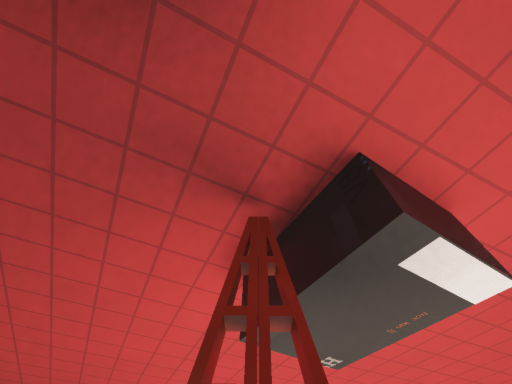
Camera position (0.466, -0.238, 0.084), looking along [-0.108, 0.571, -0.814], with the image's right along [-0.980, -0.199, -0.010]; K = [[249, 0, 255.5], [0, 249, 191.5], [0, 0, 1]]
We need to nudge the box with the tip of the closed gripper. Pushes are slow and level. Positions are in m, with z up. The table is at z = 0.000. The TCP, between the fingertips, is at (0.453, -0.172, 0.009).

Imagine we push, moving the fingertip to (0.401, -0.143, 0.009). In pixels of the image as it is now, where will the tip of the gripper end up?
(349, 279)

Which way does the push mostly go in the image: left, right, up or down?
right

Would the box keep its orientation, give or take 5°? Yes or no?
No

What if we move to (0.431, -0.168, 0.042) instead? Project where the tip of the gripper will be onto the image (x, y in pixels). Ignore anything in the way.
(321, 311)

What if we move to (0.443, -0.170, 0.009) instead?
(279, 226)
